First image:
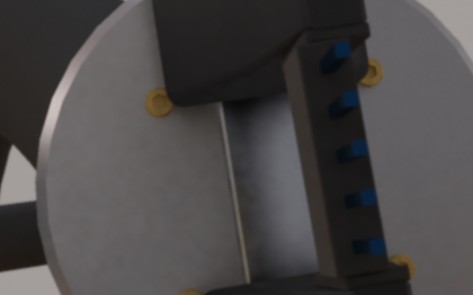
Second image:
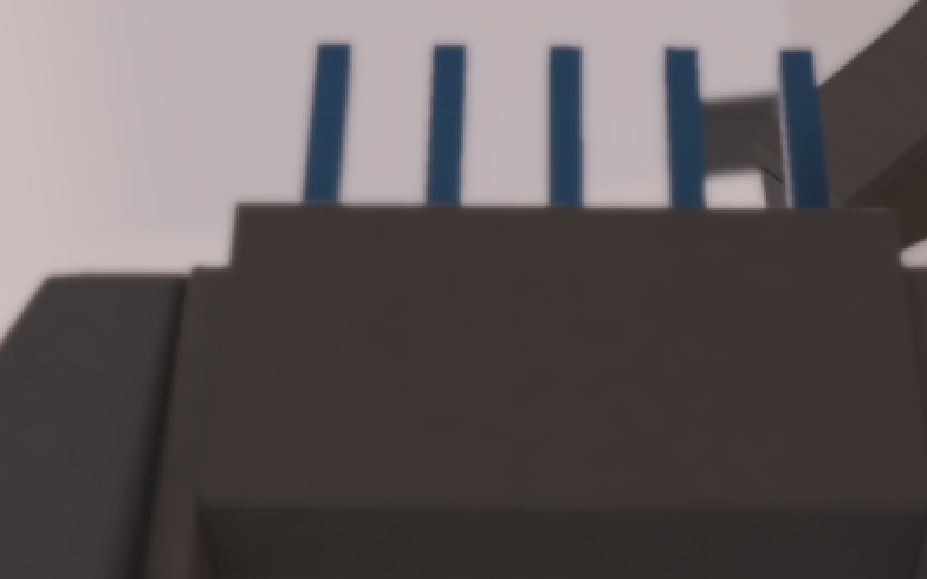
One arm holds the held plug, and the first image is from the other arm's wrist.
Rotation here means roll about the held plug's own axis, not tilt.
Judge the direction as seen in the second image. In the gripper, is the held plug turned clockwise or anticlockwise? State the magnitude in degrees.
Clockwise, 0.9 degrees
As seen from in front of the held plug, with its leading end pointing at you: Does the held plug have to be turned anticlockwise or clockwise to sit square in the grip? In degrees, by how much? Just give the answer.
Clockwise, 0.9 degrees
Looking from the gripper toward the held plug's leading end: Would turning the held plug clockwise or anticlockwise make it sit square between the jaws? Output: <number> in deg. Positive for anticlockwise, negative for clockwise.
+0.9
